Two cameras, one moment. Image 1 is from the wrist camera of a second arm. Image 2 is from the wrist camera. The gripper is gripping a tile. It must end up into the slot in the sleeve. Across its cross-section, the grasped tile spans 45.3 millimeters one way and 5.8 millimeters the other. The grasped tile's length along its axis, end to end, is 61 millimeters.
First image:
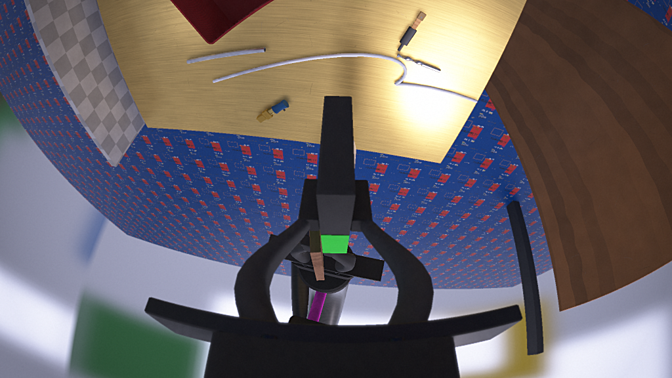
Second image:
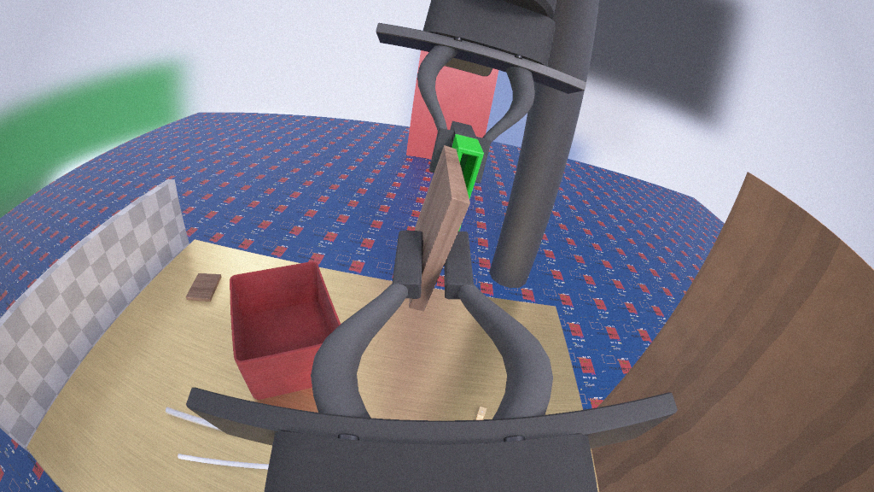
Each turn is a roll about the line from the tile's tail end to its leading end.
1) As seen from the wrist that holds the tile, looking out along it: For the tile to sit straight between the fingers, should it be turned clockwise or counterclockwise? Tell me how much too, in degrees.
counterclockwise, 18°
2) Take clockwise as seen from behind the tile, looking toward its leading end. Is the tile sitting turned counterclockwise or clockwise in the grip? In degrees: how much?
clockwise, 18°
